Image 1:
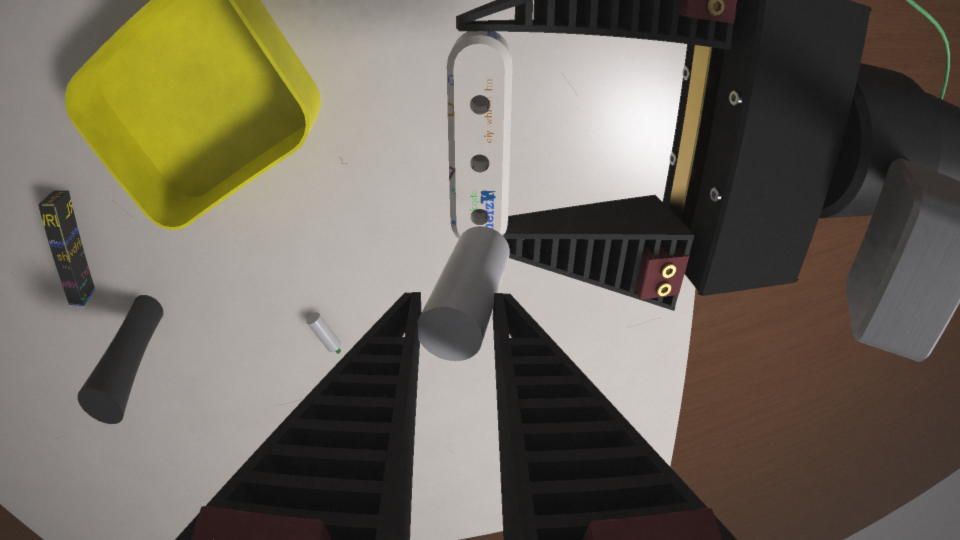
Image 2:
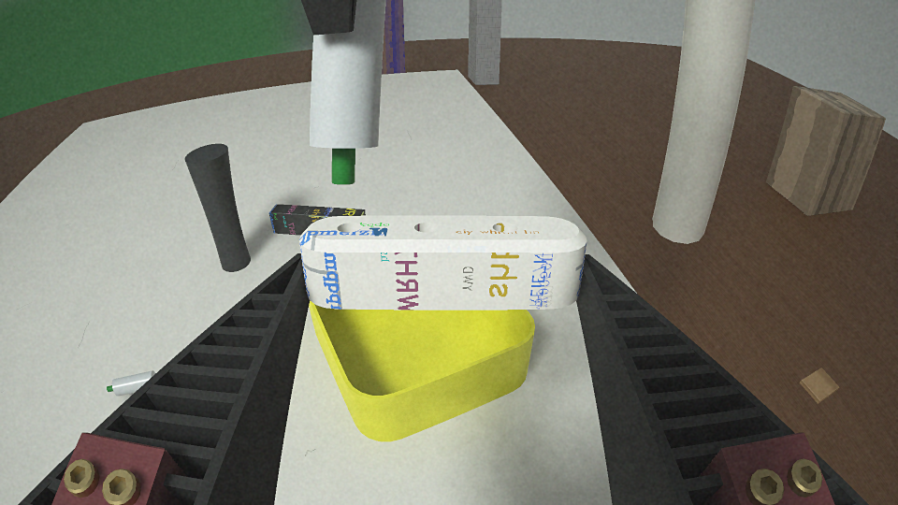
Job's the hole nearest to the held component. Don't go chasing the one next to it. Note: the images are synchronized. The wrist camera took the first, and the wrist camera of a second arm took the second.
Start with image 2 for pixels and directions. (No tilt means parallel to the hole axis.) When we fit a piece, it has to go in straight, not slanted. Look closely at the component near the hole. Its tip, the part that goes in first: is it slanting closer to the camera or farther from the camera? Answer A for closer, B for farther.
A

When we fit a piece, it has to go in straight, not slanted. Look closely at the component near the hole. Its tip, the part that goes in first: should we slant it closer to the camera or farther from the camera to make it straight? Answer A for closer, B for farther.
B

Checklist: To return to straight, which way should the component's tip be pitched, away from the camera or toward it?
The tip should be pitched 8.4° away from the camera.

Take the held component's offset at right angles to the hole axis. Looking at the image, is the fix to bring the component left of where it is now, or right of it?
The fix is to bring it right.

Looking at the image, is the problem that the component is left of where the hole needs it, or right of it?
It's left of it.

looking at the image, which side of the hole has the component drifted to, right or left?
left

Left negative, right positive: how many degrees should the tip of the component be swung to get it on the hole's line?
4.9°

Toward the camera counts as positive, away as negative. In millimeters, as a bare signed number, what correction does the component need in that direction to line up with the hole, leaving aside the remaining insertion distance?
-3

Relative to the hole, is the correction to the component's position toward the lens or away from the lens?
Away from the lens
